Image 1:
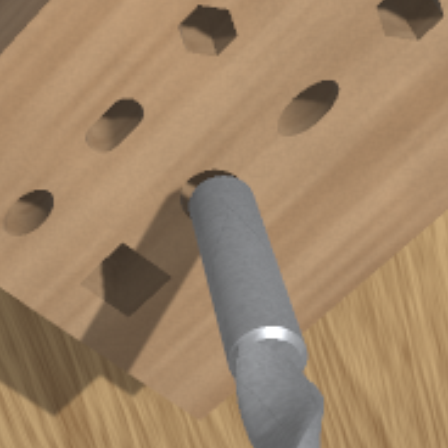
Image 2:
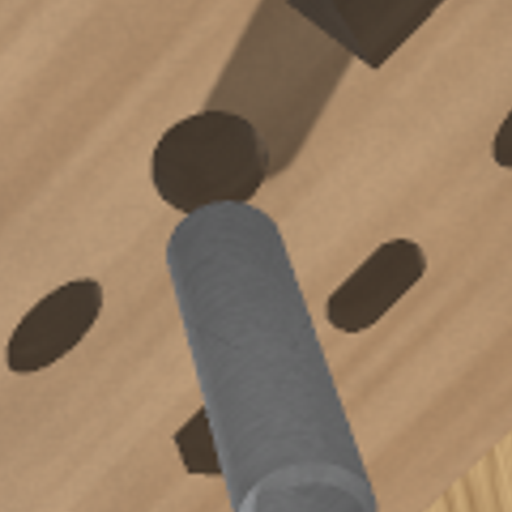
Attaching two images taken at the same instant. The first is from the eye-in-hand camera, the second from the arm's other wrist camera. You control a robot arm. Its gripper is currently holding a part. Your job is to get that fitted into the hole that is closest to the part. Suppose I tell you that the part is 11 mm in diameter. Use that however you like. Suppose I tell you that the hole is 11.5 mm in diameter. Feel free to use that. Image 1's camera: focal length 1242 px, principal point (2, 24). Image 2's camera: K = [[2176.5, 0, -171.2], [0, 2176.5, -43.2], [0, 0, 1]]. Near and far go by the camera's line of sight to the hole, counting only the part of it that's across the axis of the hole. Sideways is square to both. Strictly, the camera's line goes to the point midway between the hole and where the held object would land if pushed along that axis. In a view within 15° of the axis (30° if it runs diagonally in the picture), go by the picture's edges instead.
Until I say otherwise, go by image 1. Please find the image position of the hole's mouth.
(213, 197)

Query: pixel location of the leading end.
(220, 200)

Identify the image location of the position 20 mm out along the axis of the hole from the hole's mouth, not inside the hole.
(228, 267)

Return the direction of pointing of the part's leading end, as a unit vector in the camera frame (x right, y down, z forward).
[0.00, -0.41, 0.91]

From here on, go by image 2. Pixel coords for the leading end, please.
(222, 245)

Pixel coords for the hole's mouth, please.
(209, 164)

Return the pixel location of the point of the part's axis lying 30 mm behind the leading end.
(282, 439)

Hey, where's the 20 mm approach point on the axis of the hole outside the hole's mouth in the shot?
(253, 271)

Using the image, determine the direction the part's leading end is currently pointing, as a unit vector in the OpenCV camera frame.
[0.00, -0.41, 0.91]

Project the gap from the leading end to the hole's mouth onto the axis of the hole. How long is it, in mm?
7.7 mm

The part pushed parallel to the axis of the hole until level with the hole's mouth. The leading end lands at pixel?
(206, 205)

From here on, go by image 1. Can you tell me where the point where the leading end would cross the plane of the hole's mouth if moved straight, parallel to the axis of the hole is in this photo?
(215, 175)

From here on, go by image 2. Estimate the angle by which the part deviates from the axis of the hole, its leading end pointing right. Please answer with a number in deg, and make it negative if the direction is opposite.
2.4

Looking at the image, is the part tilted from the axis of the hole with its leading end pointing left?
No

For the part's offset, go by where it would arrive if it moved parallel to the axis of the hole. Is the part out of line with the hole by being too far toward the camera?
No

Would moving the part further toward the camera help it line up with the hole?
Yes

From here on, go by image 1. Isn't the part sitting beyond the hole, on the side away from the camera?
No

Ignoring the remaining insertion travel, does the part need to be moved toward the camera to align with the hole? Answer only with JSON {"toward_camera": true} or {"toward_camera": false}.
{"toward_camera": false}
